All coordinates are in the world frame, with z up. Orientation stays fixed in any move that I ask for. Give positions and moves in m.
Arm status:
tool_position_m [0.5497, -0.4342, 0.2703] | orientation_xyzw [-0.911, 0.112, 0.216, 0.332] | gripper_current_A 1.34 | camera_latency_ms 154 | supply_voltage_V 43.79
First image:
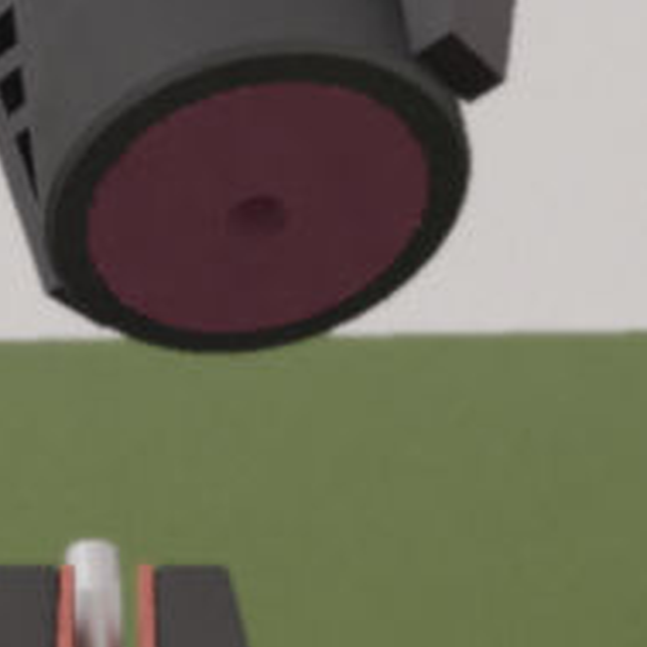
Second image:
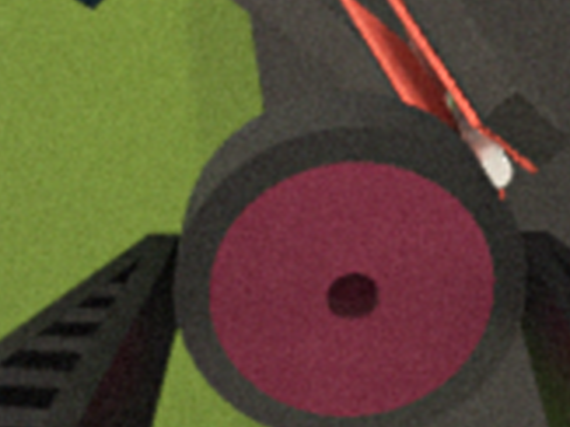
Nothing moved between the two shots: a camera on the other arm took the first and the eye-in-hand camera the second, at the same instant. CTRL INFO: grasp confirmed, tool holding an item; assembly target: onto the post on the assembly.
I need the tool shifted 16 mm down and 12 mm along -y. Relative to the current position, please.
[0.0000, -0.0120, -0.0160]
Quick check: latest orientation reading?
[-0.911, 0.112, 0.216, 0.332]
